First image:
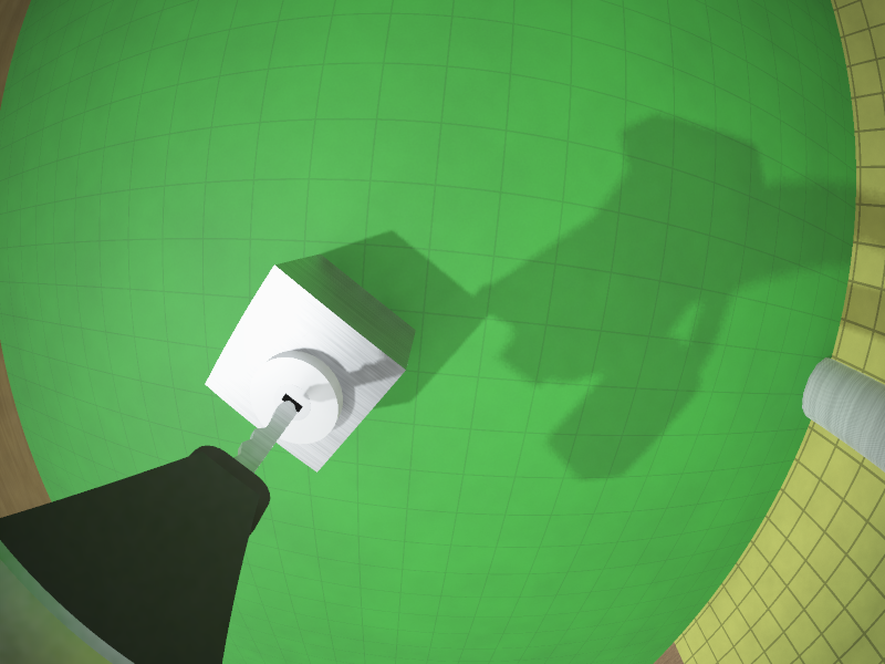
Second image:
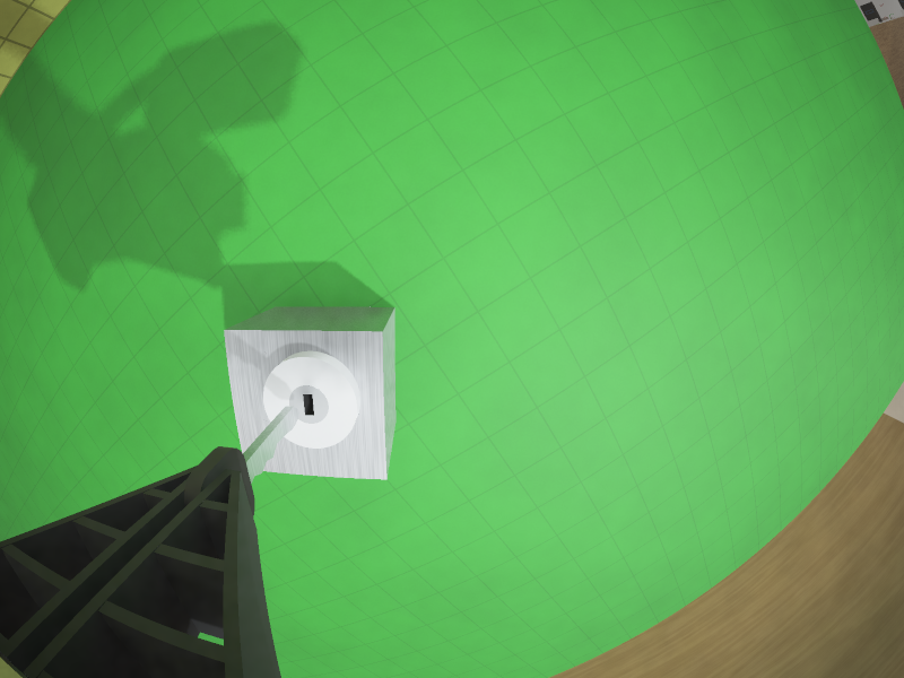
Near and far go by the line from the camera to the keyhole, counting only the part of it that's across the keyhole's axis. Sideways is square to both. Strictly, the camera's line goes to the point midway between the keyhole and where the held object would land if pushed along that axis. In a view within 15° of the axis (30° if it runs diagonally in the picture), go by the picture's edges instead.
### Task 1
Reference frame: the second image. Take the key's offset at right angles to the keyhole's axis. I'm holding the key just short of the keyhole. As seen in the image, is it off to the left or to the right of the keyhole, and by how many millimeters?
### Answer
To the left, 2.6 mm
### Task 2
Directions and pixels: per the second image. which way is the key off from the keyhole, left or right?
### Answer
left
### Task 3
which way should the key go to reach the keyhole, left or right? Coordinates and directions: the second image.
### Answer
right
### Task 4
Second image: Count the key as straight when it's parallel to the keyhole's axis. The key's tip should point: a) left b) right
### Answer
a
